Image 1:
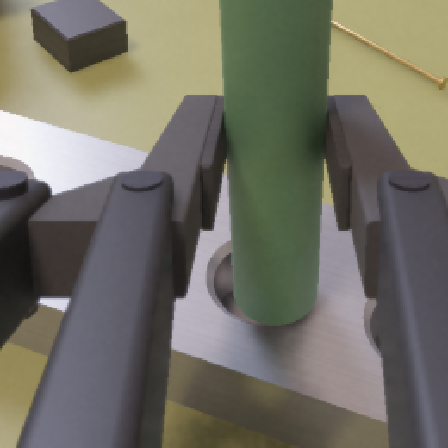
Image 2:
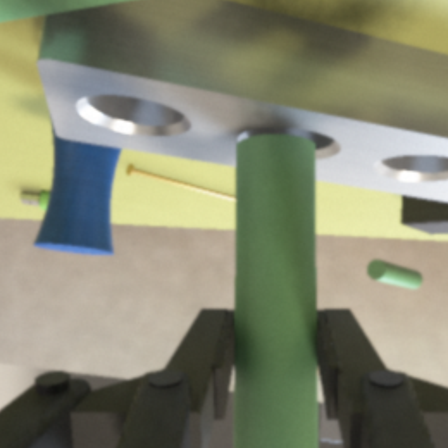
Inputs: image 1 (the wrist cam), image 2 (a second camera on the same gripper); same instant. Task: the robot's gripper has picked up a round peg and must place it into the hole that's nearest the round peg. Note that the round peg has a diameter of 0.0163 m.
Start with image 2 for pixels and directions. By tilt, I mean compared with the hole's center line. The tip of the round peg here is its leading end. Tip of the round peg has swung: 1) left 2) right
1
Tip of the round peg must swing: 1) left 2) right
2
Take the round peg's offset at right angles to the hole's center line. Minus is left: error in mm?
-2.8 mm
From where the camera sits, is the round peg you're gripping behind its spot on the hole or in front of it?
In front
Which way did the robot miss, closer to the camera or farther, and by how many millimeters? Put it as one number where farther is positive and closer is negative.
-3.9 mm
